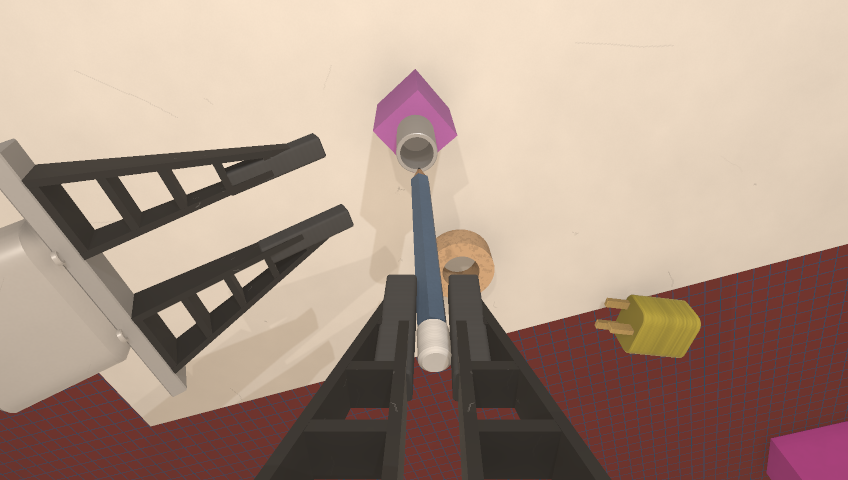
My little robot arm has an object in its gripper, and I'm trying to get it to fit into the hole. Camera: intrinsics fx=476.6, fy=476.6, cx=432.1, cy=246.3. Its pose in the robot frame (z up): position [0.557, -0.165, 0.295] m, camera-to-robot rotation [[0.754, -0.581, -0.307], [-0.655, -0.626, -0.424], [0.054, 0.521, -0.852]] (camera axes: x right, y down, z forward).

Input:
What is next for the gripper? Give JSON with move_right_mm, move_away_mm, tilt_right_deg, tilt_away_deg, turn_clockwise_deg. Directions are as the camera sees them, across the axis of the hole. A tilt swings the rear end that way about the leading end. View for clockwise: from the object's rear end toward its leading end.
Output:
{"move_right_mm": -0.5, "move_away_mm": -1.8, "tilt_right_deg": 0, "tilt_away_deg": 0, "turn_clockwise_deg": 0}
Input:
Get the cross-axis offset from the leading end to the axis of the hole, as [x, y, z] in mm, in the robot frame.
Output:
[0.7, 1.7, 0.0]
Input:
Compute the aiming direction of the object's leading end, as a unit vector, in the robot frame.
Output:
[0.00, 0.00, -1.00]
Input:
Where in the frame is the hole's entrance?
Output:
(416, 153)
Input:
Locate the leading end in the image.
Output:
(419, 168)
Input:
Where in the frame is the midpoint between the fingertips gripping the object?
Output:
(432, 287)
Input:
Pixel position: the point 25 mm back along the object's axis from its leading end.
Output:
(421, 192)
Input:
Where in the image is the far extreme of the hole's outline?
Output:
(418, 169)
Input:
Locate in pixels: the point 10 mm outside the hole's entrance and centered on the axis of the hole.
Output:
(417, 161)
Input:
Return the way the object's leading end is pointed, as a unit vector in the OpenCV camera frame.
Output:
[-0.06, -0.52, 0.85]
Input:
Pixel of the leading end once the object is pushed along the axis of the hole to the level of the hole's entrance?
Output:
(418, 156)
